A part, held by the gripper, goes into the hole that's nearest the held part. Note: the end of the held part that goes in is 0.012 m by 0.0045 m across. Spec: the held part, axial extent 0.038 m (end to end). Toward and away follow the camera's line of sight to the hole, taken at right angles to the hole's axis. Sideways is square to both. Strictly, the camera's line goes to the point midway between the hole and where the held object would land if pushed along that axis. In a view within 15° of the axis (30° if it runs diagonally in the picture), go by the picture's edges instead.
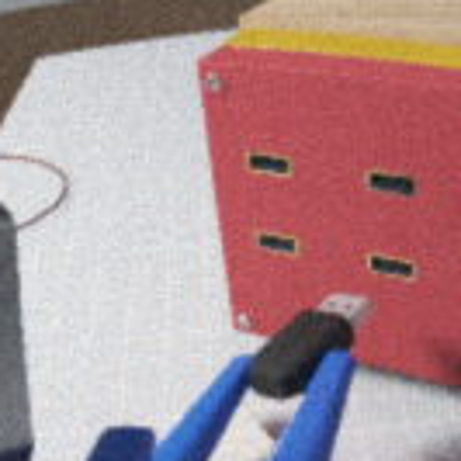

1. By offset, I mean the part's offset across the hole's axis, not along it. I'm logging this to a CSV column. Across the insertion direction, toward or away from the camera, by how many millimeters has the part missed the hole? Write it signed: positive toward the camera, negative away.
-4.5
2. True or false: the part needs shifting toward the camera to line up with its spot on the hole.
True
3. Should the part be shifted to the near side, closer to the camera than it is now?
Yes
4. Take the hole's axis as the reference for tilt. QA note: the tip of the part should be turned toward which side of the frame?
Left
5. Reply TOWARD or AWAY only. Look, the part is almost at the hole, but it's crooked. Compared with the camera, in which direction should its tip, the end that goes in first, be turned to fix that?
AWAY
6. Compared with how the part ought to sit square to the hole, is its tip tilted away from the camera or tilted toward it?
Toward it
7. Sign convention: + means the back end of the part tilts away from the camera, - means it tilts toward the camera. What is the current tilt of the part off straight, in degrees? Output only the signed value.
+5
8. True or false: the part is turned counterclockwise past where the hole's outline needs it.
True
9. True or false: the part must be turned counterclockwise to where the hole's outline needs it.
False
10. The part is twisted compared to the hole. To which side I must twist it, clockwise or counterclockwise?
Clockwise
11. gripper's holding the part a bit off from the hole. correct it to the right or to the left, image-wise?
to the right
